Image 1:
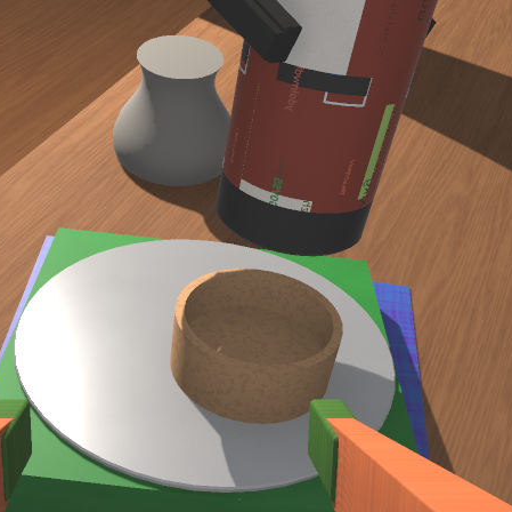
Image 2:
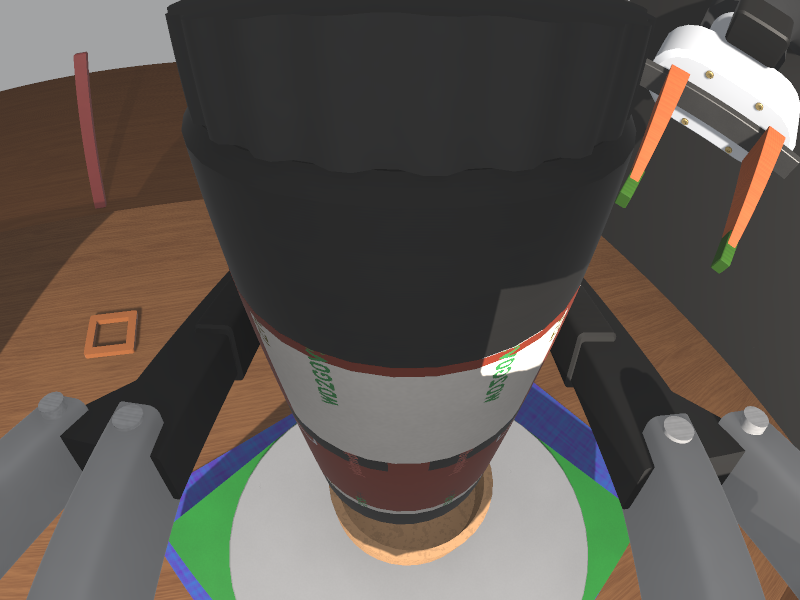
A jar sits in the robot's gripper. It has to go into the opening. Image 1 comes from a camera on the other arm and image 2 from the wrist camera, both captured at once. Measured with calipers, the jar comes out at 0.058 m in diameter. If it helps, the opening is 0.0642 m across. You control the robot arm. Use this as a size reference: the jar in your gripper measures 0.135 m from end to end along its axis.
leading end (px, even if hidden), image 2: (402, 443)
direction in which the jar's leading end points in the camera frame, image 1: [-0.11, 0.80, 0.60]
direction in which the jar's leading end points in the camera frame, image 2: [0.00, 0.65, 0.76]
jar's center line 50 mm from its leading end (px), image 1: (318, 93)

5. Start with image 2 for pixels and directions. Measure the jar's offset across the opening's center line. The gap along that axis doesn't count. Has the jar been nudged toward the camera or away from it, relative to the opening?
Toward it

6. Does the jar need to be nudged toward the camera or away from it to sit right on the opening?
Away from it
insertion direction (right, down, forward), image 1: [-0.07, 0.78, 0.62]
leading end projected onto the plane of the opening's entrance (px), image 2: (396, 478)
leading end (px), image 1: (287, 220)

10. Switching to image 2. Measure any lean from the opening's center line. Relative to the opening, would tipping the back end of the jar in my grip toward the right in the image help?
Yes

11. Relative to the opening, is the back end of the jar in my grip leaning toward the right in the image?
No
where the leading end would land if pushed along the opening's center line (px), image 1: (269, 310)
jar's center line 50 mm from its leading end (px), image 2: (404, 369)
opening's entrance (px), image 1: (258, 315)
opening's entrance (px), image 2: (412, 479)
